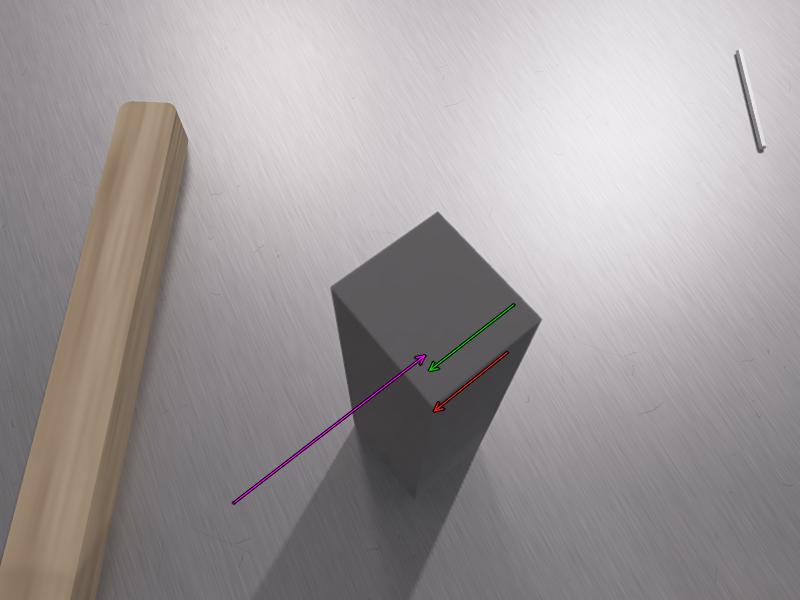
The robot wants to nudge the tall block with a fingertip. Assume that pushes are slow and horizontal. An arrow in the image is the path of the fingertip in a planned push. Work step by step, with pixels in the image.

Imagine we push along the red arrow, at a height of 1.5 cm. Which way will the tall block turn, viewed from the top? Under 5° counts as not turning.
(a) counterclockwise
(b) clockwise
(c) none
Center of mass: (423, 386)
Path: (507, 352) to (434, 410)
The line of the push goes through the center of mass.
That leaves almost no lever to turn it.
Answer: c
